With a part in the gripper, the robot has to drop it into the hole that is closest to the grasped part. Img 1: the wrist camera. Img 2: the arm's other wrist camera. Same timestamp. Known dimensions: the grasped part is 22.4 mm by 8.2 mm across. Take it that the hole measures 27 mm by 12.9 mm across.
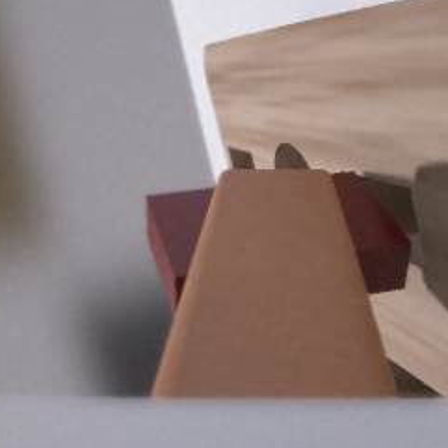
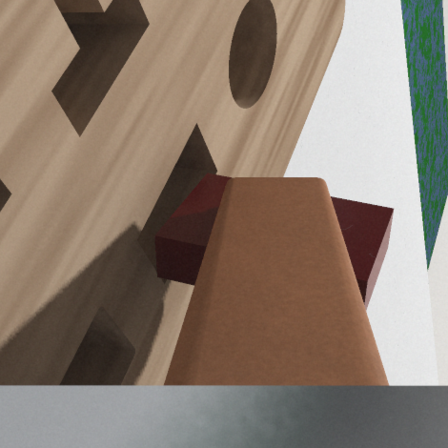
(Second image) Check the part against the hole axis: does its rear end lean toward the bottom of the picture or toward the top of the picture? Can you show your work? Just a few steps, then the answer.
Tip at (183, 222)
30 mm back along its center line: (351, 257)
If it were straight, that would be at (349, 240)
The difference has a component of 16.9 px toward the bottom of the picture
At about 6.18 px/mm, that's 16.9 / 6.18 = 2.7 mm
Its rear end leans asin(2.7 / 30) = 5° that way, so its tip points toward the top of the picture
Answer: down
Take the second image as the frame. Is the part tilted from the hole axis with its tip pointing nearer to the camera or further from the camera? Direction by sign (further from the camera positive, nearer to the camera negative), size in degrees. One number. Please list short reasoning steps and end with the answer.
If it were straight, the part would be seen about 61° from end-on
It's seen about 69° from end-on
Its rear end leans 69 - 61 = 8° further from the camera, so its tip points nearer to the camera
Answer: -8
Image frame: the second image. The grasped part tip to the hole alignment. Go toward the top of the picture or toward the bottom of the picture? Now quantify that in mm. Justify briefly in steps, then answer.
Tip at (183, 222), hole at (180, 202)
Gap along the axis ≈ 2.5 mm
Pushed straight in, it lands at (170, 220)
Its miss has a component of 19.6 px toward the bottom of the picture
Scale that way ≈ 5.66 px/mm
Offset = 19.6 / 5.66 = 3.5 mm
Answer: up, 3.5 mm
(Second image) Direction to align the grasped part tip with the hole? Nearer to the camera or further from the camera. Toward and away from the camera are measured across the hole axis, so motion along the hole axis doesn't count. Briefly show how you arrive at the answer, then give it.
The second image: tip at (183, 222), hole at (180, 202)
The first image: tip at (378, 227), hole at (380, 216)
Let g be the gap along the axis, d the offset away from the second image's camera, and s the offset downward in the second image
s ≈ 3.5 mm
In the second image it looks 0.7 mm out along the axis: 0.87 g + 0.49 d - 0.01 s = 0.7
In the first image it looks 1.5 mm across the axis (down is positive): -0.93 d - 0.36 s = 1.5
Solving: g = 2.5 mm, d = -3.0 mm
Answer: further
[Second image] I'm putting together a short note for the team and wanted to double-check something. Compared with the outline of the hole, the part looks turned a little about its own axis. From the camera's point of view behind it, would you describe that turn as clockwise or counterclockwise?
Clockwise
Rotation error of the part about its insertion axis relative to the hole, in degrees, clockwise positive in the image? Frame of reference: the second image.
+22
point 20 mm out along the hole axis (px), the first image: (265, 253)
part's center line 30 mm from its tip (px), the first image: (190, 252)
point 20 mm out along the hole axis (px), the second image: (284, 212)
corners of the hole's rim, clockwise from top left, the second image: (196, 122), (217, 170), (164, 284), (136, 240)
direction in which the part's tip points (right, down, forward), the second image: [-0.95, -0.20, 0.23]
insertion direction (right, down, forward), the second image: [-0.92, -0.11, 0.36]
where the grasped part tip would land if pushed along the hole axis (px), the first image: (392, 222)
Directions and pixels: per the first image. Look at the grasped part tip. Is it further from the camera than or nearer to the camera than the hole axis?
nearer
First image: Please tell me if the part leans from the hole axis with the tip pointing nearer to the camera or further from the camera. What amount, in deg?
further, 2 deg
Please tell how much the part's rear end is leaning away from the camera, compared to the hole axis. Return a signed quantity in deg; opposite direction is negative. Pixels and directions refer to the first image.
-2
